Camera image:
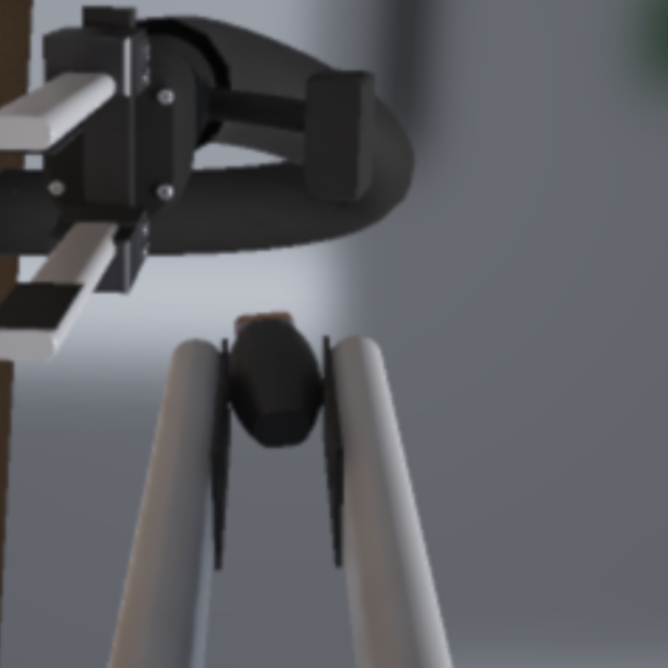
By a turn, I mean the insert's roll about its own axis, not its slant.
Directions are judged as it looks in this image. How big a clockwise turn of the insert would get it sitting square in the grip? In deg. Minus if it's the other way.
2.2
